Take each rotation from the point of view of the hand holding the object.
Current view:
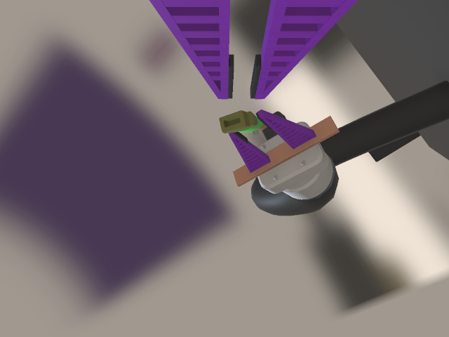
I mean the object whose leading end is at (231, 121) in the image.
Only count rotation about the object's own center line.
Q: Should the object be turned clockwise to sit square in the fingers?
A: Yes
